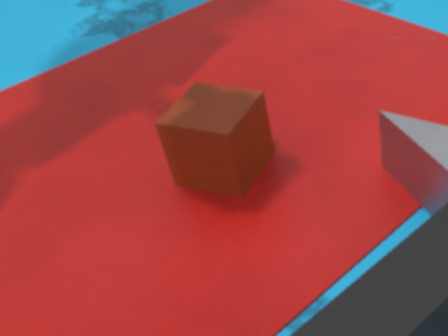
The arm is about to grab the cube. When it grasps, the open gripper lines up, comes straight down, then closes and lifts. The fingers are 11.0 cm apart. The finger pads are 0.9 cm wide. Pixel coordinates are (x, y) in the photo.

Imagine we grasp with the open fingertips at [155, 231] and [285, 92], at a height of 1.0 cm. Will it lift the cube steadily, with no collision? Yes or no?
Yes
